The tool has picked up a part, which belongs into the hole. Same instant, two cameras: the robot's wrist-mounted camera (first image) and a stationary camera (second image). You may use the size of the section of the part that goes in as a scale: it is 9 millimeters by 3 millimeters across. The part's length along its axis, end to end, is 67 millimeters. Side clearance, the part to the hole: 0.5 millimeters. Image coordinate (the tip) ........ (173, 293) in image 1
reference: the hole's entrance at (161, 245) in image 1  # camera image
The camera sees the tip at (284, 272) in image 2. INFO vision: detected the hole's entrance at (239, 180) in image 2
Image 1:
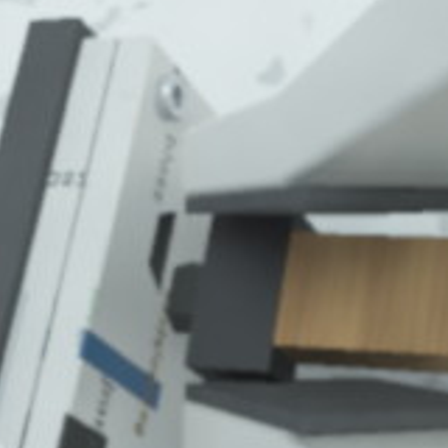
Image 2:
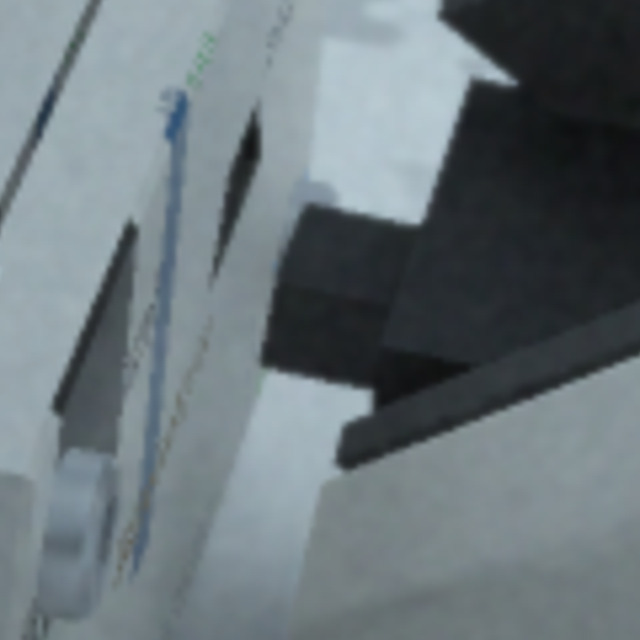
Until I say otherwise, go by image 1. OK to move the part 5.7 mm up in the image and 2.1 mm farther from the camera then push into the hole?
No. Tilt the part's back end 2° closer to the camera, pivoting on its tip. Turn it 3° clockwise, as seen from its back end. Then make that move, and slide it straight in.

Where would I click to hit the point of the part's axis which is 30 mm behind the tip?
(419, 304)

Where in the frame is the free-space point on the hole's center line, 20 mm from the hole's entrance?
(315, 246)

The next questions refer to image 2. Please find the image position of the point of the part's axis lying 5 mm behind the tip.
(411, 299)

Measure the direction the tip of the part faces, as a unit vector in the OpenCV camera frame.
[-0.98, -0.20, 0.09]

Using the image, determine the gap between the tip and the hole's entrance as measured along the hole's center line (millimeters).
2.9 mm

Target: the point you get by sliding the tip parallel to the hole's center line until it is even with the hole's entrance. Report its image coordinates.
(210, 260)

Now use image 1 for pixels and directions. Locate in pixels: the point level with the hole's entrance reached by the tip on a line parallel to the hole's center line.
(152, 292)

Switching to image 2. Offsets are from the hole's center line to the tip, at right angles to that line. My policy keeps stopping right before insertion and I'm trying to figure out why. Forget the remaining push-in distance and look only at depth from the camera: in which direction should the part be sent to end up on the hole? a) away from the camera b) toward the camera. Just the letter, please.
a

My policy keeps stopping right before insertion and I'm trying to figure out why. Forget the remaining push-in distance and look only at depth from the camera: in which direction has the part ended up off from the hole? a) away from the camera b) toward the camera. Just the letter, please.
b
